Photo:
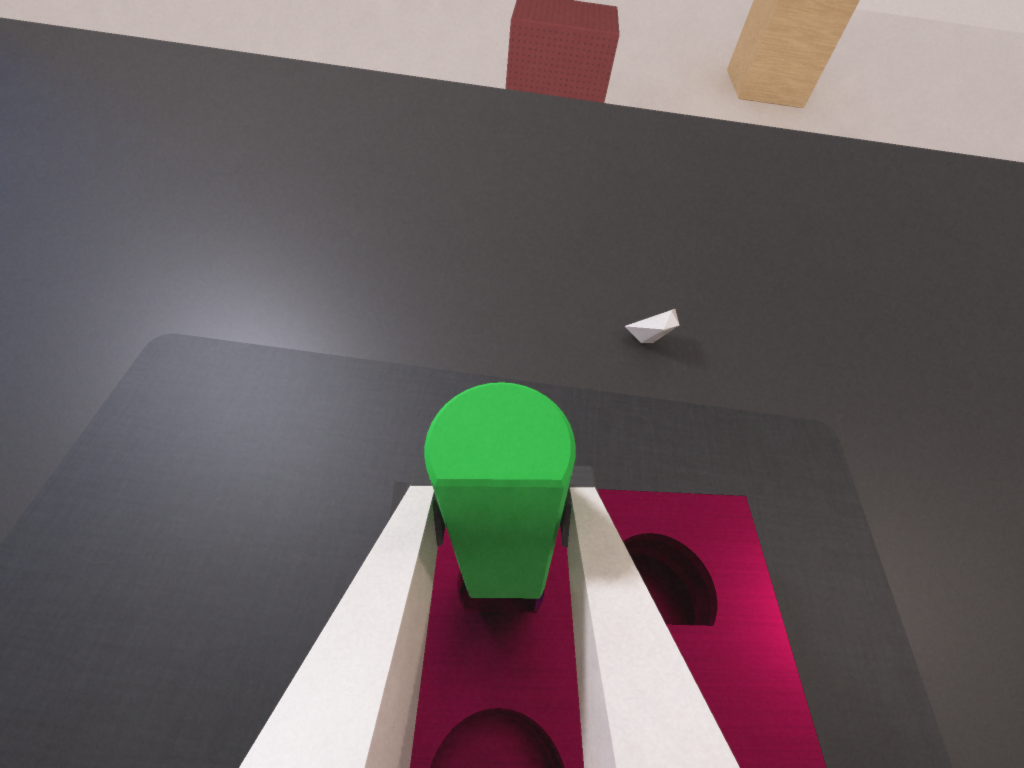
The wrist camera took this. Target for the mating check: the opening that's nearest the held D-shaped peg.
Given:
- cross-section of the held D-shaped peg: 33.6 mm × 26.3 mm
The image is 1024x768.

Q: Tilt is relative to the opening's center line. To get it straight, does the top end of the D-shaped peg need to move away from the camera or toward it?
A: Away
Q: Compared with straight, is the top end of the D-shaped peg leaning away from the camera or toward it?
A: Toward
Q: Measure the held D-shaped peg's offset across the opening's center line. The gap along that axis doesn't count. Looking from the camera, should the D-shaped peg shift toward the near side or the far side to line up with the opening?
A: Near side
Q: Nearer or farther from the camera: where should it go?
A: nearer
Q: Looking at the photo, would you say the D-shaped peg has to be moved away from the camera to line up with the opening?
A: No
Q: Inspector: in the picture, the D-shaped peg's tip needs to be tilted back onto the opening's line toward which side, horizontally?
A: Left
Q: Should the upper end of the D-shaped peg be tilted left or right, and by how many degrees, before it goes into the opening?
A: Right, 4 degrees
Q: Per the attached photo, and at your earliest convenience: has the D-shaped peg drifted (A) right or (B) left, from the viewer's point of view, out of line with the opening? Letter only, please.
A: A
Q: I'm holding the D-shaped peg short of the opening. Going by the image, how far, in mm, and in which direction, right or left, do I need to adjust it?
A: 0.8 mm, left
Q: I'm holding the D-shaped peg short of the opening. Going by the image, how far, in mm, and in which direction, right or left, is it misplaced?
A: 0.8 mm, right
